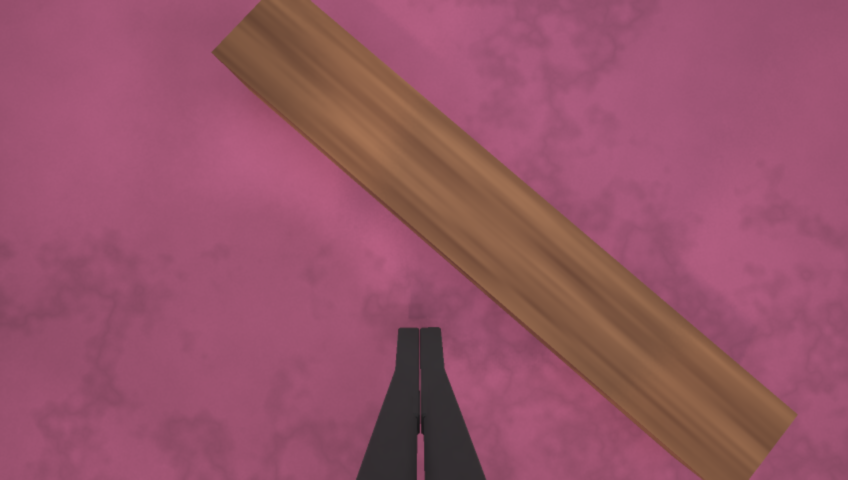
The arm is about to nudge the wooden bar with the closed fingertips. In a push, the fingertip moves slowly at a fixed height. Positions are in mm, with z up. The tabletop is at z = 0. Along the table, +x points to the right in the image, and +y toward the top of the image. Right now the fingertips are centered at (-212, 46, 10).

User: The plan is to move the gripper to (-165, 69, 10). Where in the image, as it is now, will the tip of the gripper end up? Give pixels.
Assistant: (556, 264)

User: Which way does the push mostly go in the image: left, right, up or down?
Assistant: right

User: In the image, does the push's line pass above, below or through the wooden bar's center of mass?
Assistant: Below it

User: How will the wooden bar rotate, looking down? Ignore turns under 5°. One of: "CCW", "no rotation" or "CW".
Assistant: CCW

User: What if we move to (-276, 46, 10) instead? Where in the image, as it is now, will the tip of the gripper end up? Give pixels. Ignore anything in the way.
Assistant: (224, 336)

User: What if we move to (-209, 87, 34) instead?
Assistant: (428, 198)
